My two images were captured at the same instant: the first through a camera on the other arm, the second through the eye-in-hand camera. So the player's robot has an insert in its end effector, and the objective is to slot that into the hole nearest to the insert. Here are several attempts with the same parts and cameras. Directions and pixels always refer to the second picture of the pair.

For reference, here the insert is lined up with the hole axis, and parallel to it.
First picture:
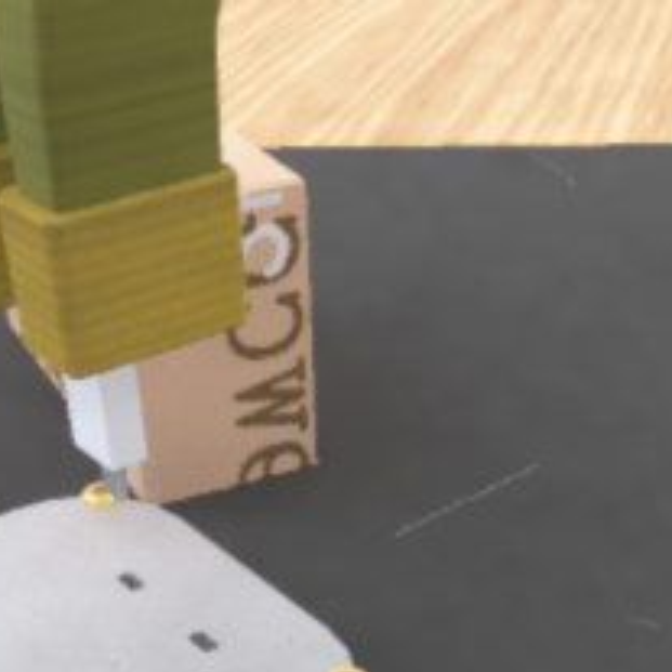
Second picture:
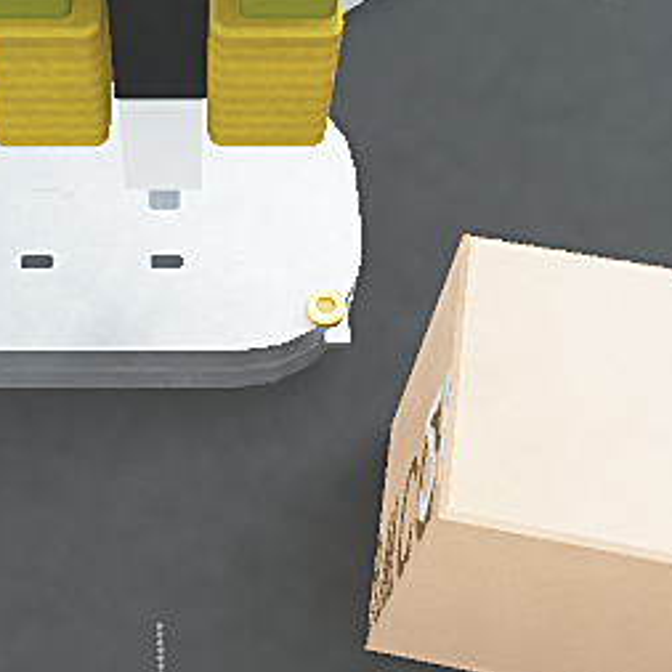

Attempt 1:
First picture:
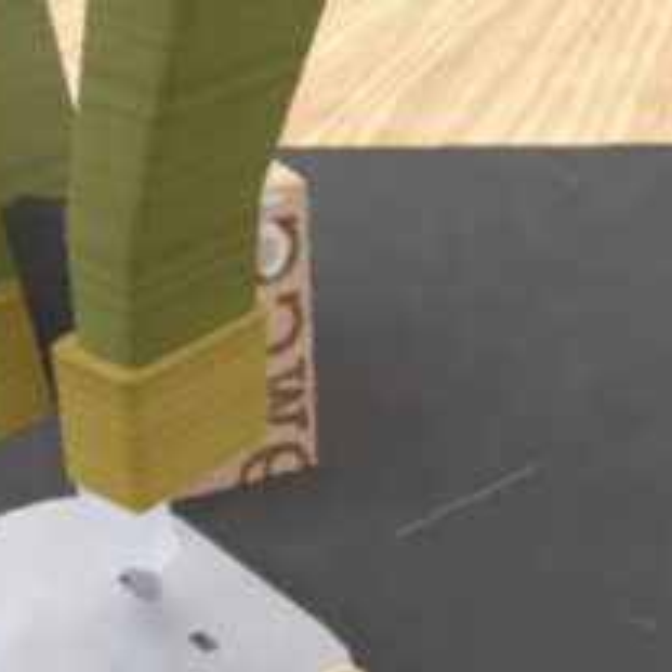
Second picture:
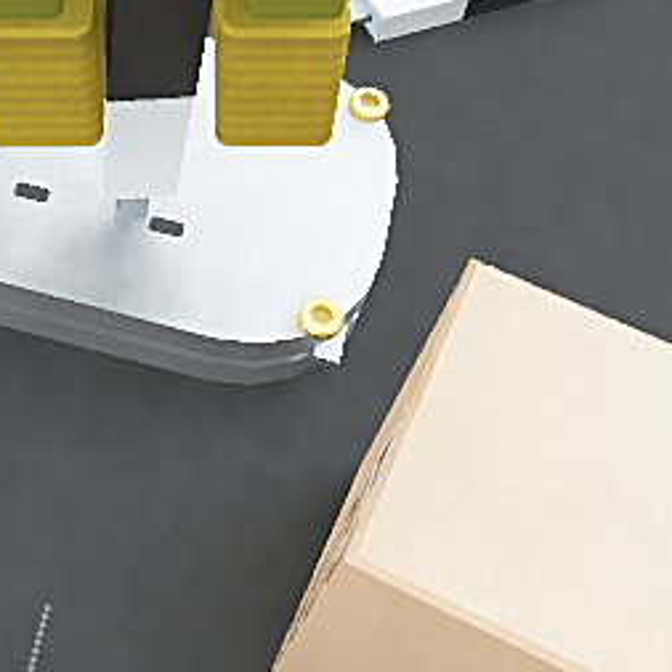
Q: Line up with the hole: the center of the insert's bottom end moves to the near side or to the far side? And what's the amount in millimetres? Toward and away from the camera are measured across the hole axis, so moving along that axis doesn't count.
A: Near side, 1 mm
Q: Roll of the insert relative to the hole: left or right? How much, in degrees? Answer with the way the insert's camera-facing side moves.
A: Right, 27°
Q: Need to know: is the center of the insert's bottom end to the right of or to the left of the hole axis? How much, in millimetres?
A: Left, 4 mm
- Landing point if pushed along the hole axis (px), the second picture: (130, 216)
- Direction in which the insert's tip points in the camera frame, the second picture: [-0.13, 0.59, 0.79]
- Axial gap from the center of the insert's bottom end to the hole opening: 0 mm
